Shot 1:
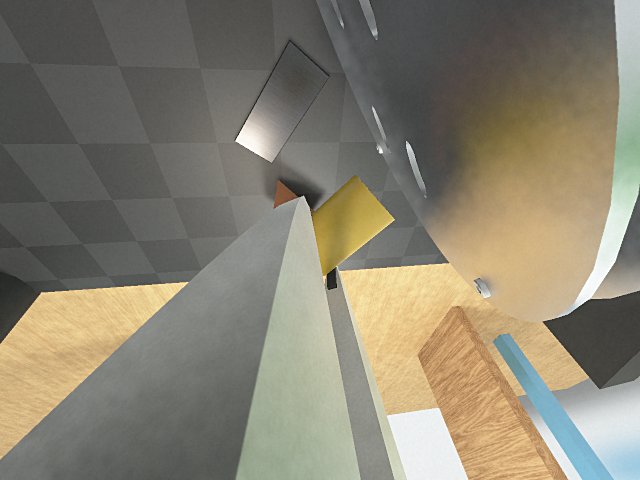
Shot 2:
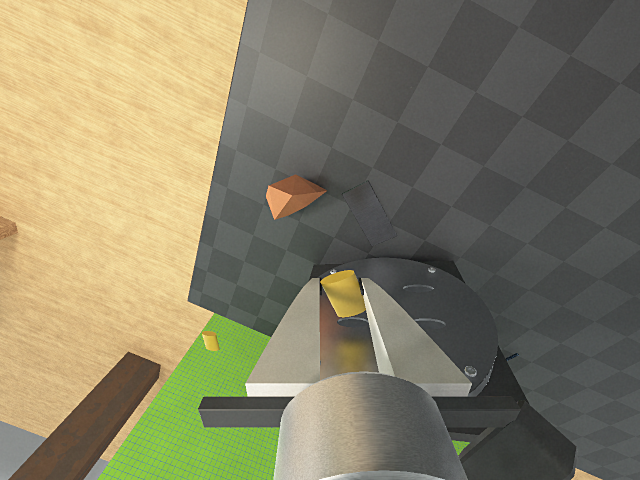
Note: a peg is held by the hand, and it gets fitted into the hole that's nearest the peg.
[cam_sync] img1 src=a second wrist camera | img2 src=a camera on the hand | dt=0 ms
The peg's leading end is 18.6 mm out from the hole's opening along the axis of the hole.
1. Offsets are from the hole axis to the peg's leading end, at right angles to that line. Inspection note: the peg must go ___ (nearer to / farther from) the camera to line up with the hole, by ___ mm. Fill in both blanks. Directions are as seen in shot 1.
Farther from, 5.2 mm
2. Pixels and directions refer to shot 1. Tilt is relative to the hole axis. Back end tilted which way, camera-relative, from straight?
Away from the camera.
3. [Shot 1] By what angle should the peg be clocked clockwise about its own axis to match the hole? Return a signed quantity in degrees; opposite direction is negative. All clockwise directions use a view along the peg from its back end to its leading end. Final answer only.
9.6
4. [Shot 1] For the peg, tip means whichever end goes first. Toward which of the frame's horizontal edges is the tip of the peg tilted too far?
Toward the top edge
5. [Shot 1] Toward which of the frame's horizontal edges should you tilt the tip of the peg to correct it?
Toward the bottom edge
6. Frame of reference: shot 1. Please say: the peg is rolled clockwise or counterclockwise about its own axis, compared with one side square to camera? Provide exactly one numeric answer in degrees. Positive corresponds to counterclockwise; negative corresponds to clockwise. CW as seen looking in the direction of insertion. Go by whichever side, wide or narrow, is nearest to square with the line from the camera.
-29.4
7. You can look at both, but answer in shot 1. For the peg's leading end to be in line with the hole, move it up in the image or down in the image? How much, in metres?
0.0019 m up
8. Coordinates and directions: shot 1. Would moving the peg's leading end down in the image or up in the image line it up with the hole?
Up
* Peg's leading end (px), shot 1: (376, 198)
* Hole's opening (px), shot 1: (416, 171)
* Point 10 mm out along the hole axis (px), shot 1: (393, 183)
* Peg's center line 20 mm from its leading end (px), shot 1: (338, 230)
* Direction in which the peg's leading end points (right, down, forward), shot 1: [0.73, -0.63, -0.28]
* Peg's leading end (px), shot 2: (352, 310)
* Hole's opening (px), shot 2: (352, 322)
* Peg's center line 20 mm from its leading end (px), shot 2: (345, 294)
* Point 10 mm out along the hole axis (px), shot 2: (351, 313)
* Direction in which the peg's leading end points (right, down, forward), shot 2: [0.36, 0.78, 0.51]
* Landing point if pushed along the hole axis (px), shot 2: (354, 326)
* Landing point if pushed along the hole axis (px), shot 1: (421, 174)
